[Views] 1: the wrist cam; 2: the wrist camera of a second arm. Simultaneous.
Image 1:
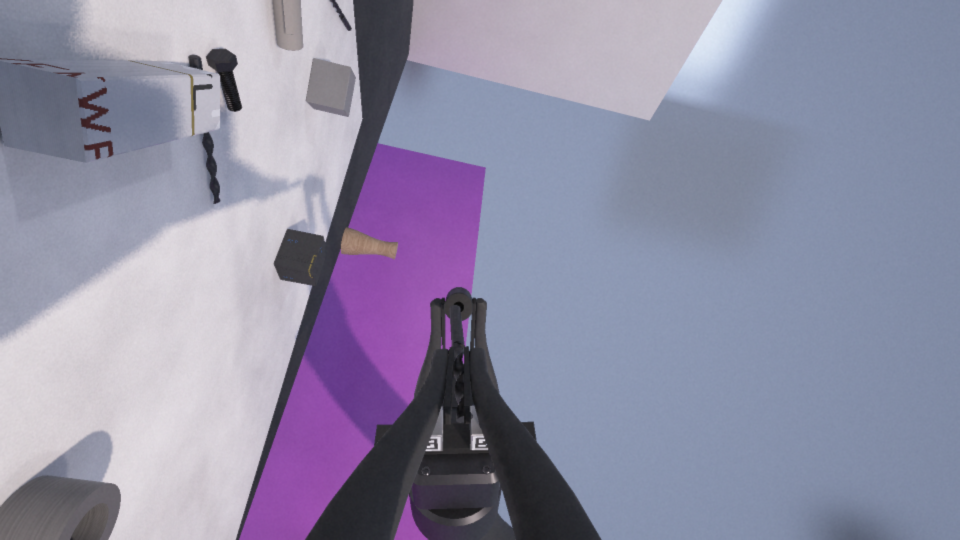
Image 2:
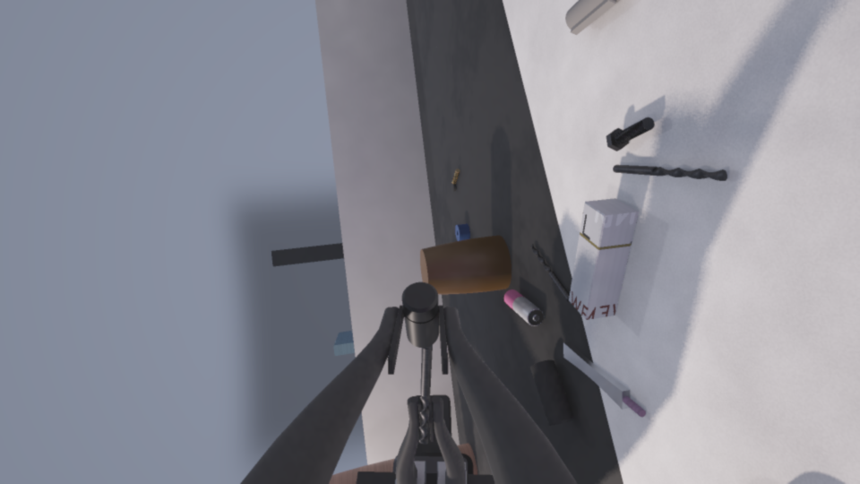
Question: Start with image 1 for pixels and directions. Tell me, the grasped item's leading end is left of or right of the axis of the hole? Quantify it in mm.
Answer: left, 1.3 mm
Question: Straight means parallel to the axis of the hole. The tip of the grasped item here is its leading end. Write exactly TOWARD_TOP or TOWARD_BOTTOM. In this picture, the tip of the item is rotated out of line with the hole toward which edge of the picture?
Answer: TOWARD_TOP
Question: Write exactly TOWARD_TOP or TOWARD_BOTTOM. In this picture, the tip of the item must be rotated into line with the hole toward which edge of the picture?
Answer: TOWARD_BOTTOM
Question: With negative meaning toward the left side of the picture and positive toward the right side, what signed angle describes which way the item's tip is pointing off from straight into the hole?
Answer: -3.0°
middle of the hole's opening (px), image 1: (458, 307)
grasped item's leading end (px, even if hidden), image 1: (454, 309)
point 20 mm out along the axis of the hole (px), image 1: (458, 315)
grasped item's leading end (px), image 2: (427, 344)
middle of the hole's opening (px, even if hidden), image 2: (422, 333)
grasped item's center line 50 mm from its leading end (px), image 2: (424, 425)
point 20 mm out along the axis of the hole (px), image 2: (424, 358)
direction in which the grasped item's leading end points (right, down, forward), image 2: [0.03, -0.85, -0.53]
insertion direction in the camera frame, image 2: [-0.02, -0.66, -0.75]
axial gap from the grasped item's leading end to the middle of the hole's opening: 9.5 mm
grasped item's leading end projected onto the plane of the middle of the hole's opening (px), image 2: (426, 332)
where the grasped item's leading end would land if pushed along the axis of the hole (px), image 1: (455, 305)
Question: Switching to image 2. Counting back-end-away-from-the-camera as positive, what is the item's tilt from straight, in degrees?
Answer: -16.1 degrees
